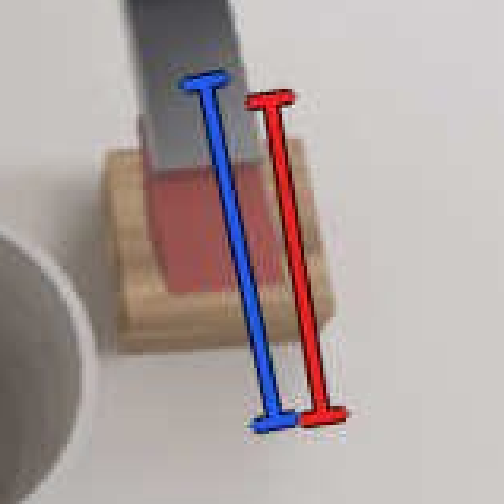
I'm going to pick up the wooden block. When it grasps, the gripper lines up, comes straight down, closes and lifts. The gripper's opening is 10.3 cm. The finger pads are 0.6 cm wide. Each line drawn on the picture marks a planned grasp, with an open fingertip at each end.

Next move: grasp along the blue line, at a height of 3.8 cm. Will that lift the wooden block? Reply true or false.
false
